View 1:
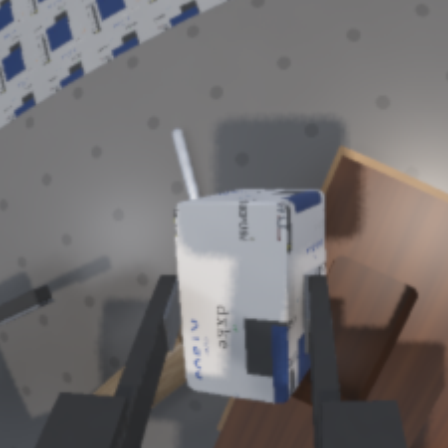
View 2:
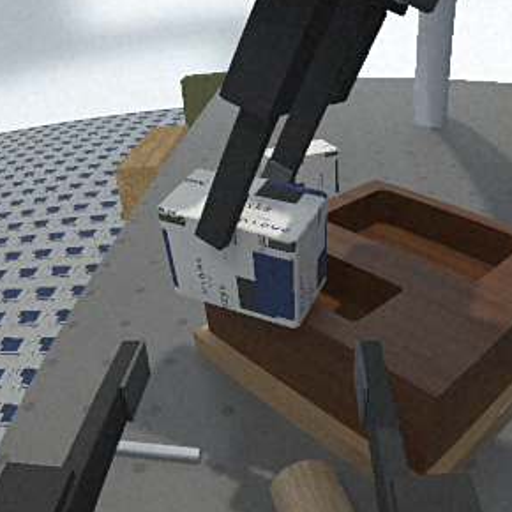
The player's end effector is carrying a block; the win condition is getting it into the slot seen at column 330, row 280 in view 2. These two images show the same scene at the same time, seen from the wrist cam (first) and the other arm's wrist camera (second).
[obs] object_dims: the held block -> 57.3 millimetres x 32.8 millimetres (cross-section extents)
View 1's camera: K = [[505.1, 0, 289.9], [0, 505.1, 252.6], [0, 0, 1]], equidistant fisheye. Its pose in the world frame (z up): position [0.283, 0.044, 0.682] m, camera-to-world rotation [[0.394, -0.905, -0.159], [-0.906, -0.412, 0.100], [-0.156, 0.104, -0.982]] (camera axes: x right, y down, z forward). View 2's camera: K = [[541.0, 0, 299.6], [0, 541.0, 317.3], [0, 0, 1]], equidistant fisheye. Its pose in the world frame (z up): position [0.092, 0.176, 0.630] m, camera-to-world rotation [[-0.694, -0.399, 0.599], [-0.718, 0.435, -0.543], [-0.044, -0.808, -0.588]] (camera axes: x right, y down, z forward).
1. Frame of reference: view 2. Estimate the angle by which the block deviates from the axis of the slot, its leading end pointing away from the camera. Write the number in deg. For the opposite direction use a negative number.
+10
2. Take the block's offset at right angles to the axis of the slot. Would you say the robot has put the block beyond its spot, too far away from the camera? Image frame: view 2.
No
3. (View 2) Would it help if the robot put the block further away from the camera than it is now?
Yes
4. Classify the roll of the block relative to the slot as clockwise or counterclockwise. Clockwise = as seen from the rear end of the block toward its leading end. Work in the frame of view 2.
Counterclockwise
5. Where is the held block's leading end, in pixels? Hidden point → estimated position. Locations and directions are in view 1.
(280, 270)
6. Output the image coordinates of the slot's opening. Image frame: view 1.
(345, 342)
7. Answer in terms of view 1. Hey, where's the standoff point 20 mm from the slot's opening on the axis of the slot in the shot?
(342, 359)
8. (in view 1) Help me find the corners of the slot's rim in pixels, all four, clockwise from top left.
(336, 252), (421, 290), (353, 424), (274, 388)
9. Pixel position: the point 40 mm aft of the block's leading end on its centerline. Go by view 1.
(235, 302)
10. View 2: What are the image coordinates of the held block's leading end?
(249, 285)
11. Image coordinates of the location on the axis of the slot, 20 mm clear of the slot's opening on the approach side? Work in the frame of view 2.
(329, 240)
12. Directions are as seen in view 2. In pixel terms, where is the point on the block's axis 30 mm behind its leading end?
(244, 227)
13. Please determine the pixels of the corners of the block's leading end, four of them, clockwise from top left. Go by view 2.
(210, 248), (325, 278), (296, 329), (174, 292)
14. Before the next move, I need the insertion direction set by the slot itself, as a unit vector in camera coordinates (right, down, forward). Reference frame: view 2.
[0.04, 0.81, 0.59]
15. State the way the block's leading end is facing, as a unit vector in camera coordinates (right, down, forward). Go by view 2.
[0.01, 0.69, 0.72]
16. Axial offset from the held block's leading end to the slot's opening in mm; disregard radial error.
6.1 mm
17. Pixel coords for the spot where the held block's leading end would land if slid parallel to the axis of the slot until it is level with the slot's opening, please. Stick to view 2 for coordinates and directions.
(251, 297)
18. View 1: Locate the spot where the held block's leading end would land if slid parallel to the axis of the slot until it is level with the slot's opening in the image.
(283, 267)
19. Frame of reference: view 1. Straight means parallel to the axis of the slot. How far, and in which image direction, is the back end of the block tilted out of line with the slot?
9° to the left
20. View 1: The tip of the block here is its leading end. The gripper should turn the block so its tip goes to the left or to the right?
So the tip goes to the left.
